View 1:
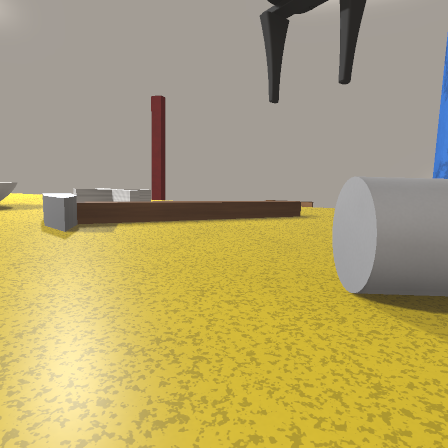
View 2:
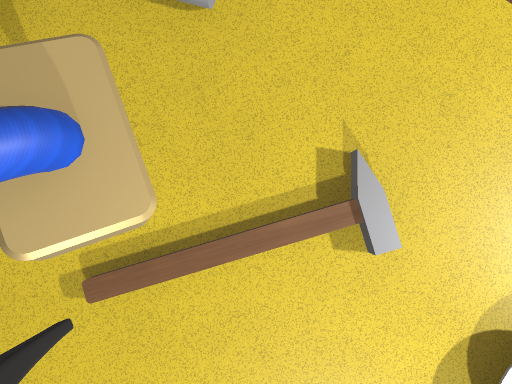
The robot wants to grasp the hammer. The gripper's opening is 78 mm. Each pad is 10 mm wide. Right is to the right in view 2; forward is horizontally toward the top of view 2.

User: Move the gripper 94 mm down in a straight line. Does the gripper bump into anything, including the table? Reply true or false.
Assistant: false
